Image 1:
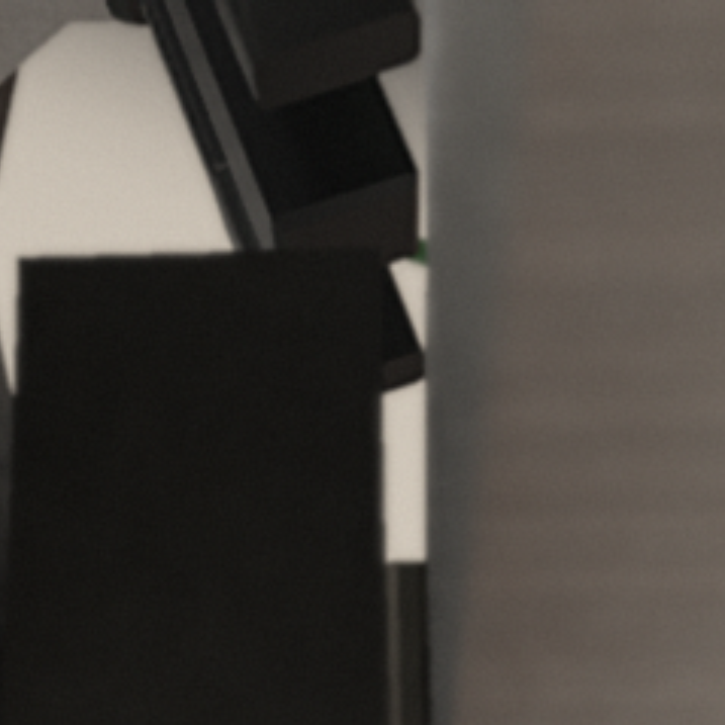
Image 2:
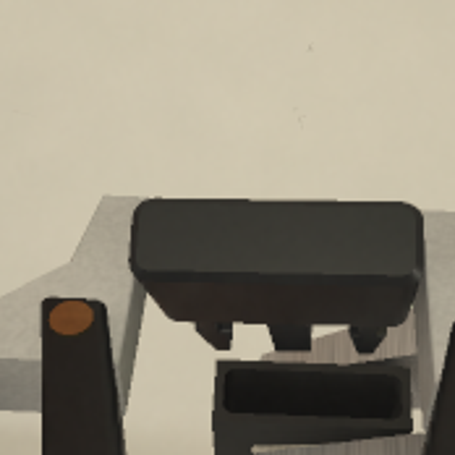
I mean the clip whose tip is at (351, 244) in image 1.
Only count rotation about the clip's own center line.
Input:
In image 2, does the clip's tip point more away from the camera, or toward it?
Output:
Away
